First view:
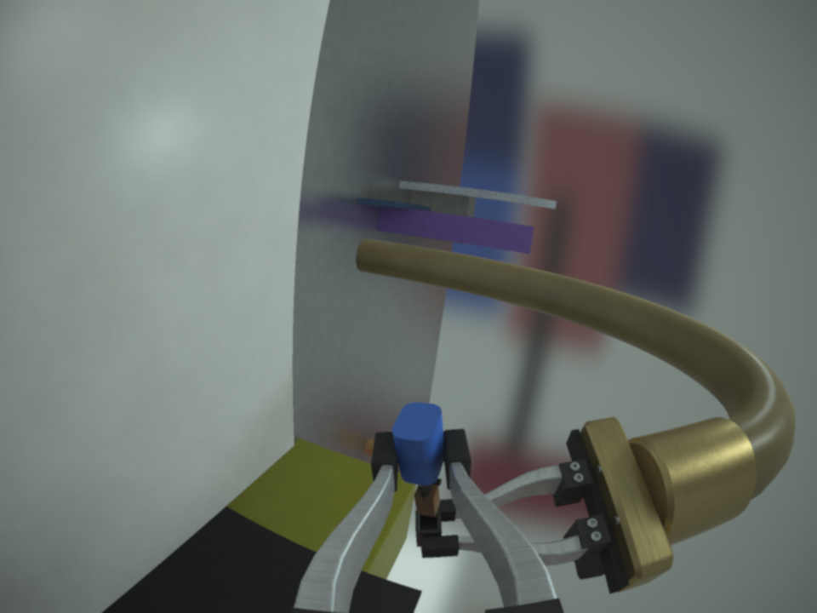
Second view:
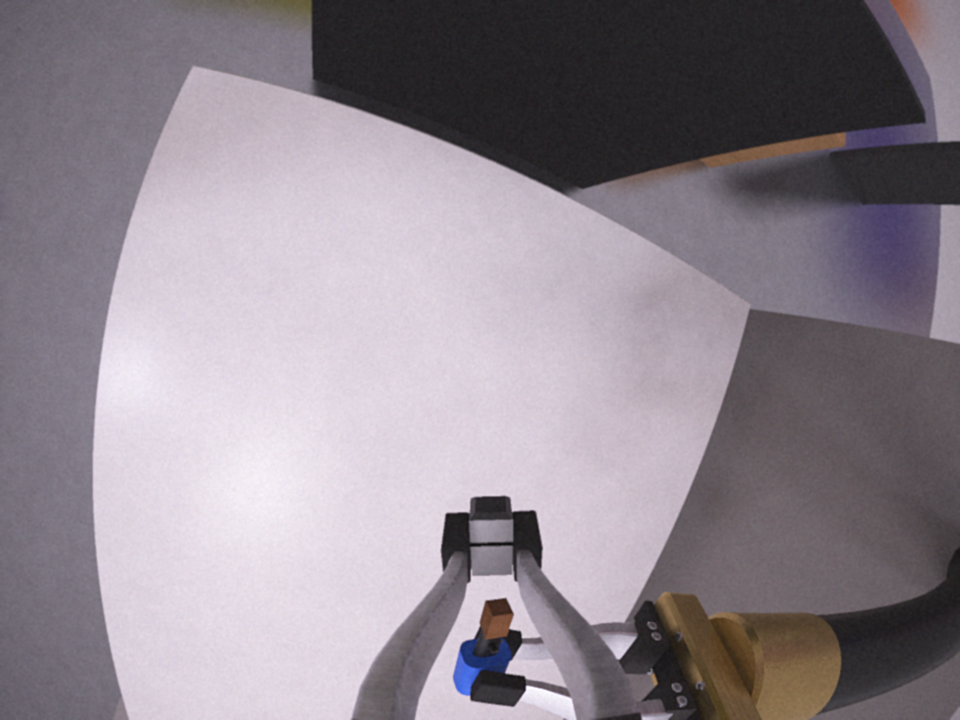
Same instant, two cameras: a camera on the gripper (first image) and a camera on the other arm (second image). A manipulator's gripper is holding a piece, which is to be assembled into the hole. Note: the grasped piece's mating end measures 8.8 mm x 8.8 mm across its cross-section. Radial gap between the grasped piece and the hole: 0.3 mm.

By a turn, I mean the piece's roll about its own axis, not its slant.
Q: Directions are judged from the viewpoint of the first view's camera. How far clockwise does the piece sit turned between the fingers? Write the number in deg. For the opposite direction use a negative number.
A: +18
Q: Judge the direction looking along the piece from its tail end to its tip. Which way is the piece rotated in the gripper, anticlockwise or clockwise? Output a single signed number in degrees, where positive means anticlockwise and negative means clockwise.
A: -18
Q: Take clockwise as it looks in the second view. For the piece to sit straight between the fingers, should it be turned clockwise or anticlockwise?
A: clockwise
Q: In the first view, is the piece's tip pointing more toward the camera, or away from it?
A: away
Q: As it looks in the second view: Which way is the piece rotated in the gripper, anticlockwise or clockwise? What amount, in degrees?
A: anticlockwise, 18°
